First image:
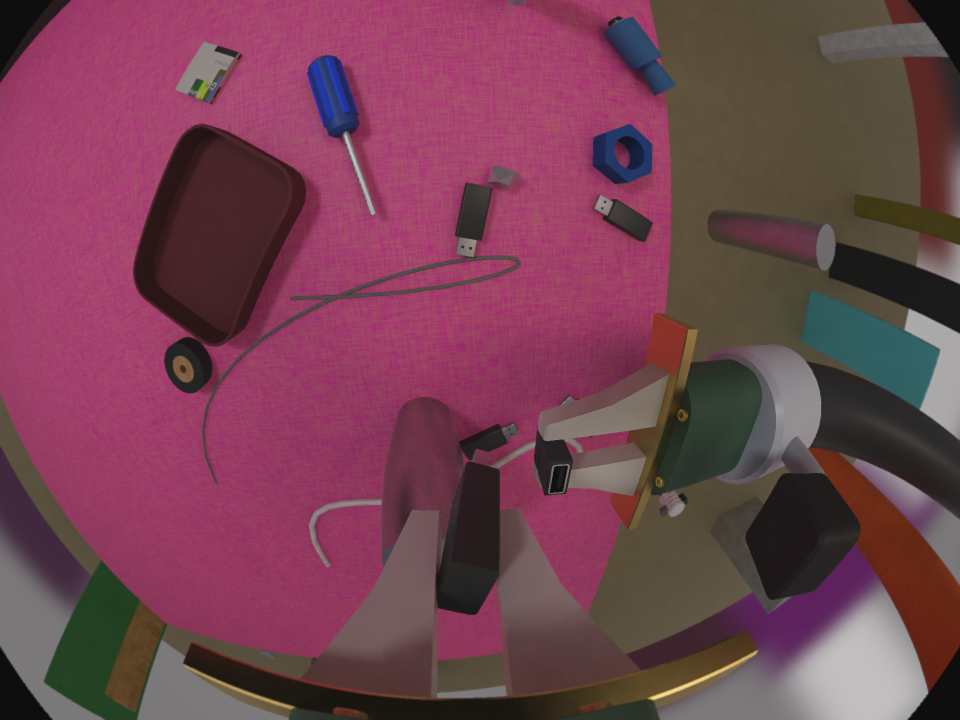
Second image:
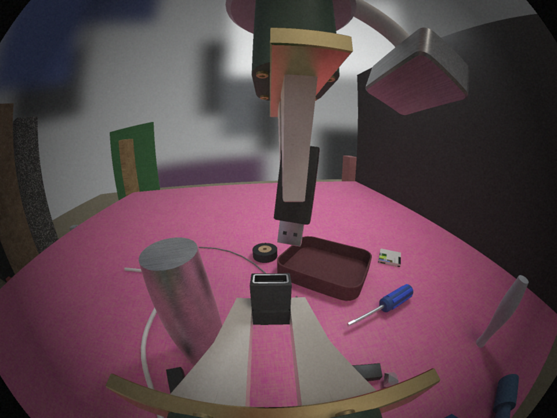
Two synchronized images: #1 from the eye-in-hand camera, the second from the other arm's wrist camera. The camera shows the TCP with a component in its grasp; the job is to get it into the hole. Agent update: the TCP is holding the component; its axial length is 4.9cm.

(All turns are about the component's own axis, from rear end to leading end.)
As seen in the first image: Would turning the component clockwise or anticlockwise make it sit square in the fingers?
anticlockwise
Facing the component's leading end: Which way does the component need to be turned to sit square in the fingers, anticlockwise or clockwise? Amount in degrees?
clockwise, 16°
